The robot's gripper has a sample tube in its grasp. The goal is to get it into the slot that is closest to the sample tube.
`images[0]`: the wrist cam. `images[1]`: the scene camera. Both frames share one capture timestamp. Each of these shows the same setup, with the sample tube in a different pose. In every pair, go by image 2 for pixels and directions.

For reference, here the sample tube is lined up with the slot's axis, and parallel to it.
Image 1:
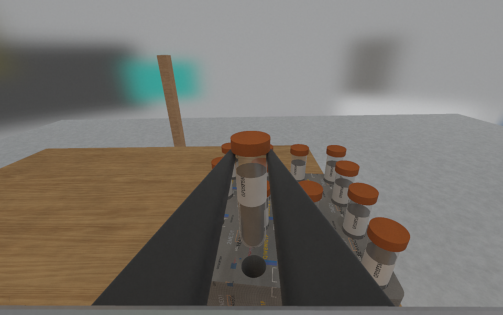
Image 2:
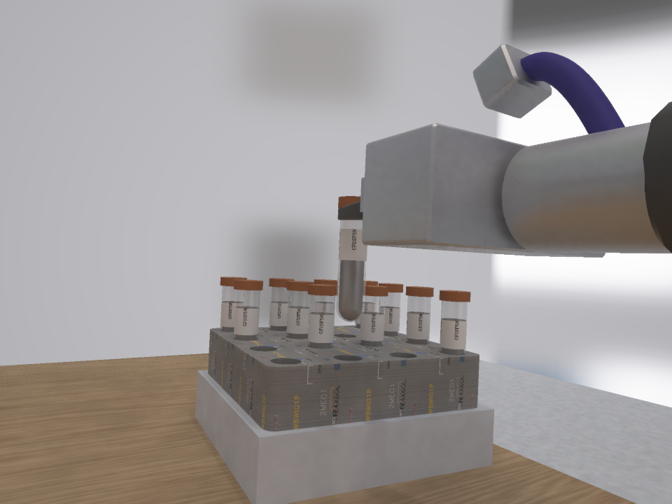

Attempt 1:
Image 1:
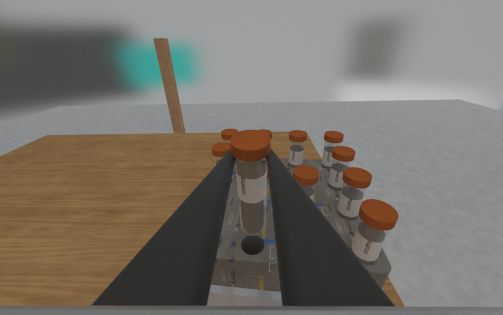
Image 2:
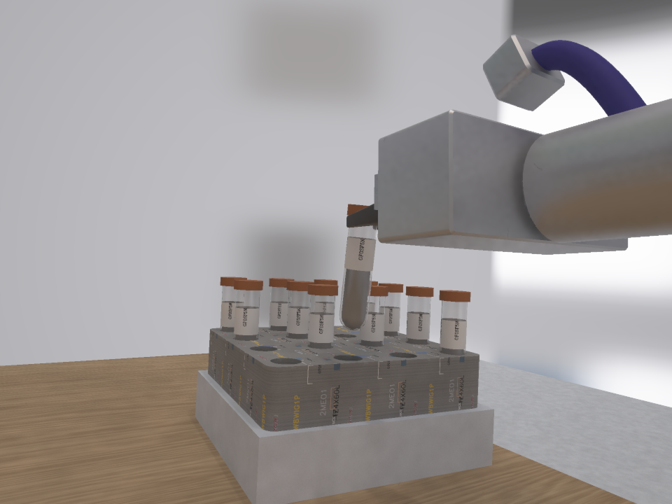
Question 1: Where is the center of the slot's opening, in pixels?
(348, 357)
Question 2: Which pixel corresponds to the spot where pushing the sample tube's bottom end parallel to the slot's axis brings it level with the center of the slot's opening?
(350, 358)
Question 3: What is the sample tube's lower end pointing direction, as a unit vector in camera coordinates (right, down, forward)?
[-0.10, 0.99, 0.07]

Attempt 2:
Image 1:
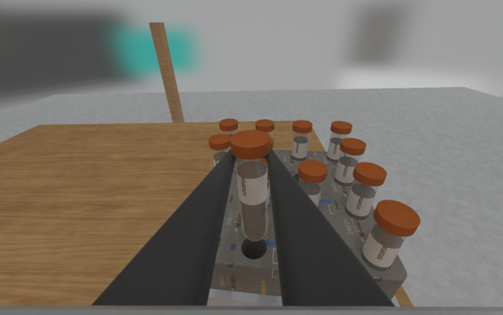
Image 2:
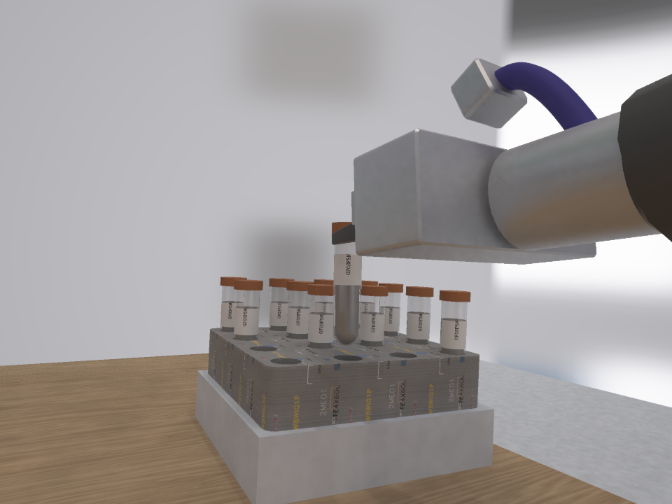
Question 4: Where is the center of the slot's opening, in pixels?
(348, 357)
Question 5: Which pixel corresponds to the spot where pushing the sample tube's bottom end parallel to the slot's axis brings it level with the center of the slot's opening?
(346, 356)
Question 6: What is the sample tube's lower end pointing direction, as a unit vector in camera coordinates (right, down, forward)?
[-0.02, 1.00, -0.02]

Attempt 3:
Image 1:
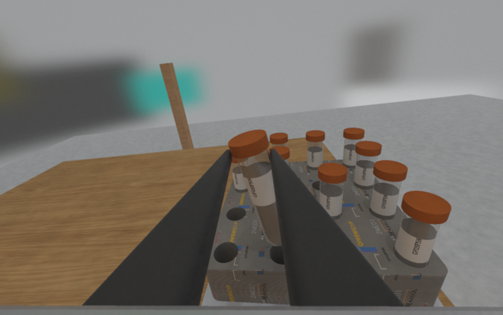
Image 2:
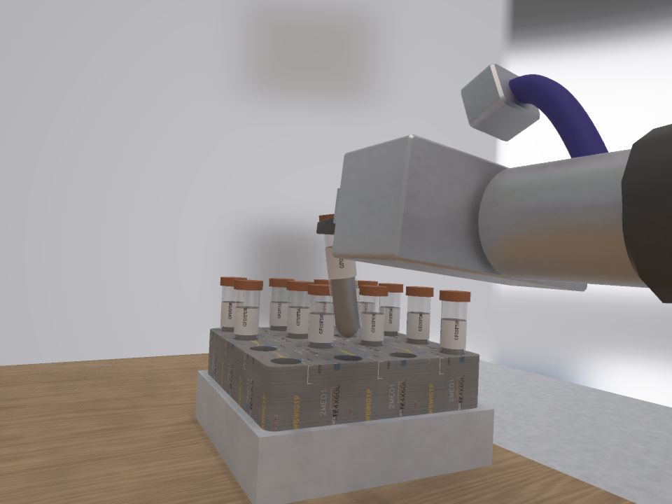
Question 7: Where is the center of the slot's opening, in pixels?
(348, 357)
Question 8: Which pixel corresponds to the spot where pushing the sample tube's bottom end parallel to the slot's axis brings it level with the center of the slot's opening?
(347, 358)
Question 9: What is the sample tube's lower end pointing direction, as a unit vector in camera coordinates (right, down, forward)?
[0.10, 0.99, 0.07]
